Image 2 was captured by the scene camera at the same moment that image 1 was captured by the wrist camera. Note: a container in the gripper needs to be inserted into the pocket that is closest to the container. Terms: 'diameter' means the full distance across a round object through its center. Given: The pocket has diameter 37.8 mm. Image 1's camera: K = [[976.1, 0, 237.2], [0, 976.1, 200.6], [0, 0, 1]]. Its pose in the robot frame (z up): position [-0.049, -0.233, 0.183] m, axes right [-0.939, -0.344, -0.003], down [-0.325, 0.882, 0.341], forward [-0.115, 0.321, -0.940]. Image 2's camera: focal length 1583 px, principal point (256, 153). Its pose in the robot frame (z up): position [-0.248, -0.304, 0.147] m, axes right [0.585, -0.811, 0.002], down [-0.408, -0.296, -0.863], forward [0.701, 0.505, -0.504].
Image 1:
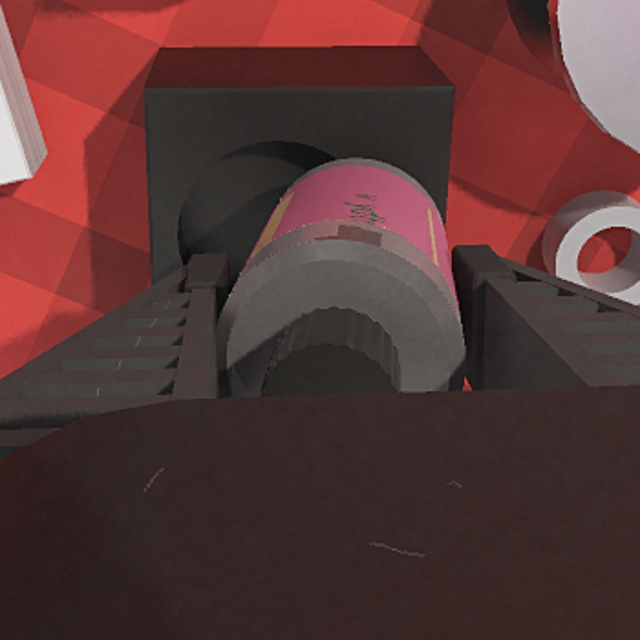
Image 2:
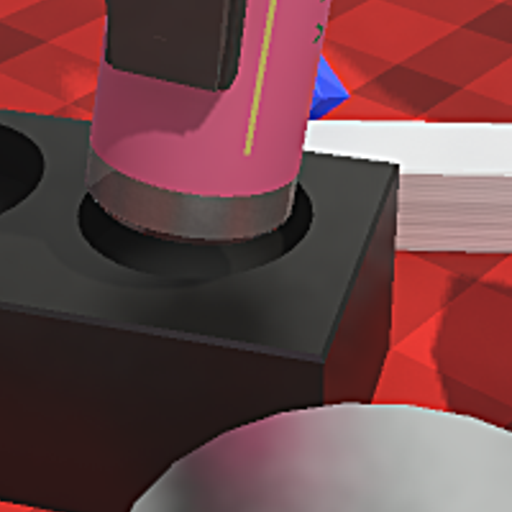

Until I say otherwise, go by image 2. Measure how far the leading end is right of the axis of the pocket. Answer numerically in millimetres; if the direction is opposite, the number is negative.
-1.3
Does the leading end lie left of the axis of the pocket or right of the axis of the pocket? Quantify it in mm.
Left, 1.3 mm
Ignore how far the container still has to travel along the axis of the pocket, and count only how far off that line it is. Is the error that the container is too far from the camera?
No
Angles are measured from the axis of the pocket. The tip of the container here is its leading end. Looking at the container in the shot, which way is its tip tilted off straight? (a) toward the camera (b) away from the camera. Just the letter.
a
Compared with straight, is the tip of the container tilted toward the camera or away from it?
The tip is tilted 6° toward the camera.
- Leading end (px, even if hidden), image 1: (356, 241)
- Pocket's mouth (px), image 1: (276, 236)
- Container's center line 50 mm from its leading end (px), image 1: (340, 343)
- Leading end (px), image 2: (187, 202)
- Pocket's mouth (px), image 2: (195, 211)
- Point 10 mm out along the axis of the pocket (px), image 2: (194, 157)
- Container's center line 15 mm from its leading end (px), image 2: (201, 110)
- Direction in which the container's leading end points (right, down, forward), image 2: [-0.16, 0.91, 0.39]
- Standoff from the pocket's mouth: 10.5 mm
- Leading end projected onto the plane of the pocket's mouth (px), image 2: (188, 260)
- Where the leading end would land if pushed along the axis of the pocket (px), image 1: (350, 220)
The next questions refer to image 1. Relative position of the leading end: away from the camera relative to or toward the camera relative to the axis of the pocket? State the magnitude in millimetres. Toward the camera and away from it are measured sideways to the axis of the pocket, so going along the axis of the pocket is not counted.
Toward, 0.4 mm
